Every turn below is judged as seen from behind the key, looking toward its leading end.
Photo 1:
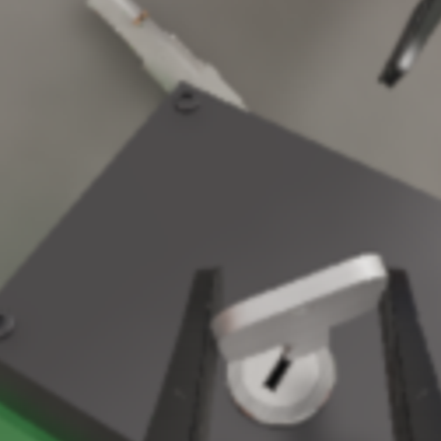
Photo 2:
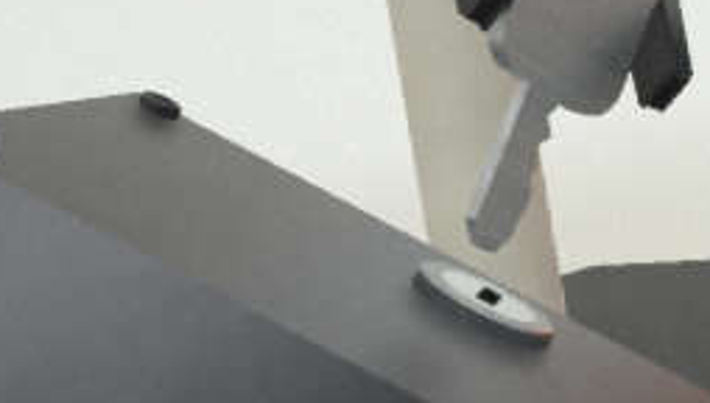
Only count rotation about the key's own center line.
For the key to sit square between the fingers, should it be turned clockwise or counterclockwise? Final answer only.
clockwise
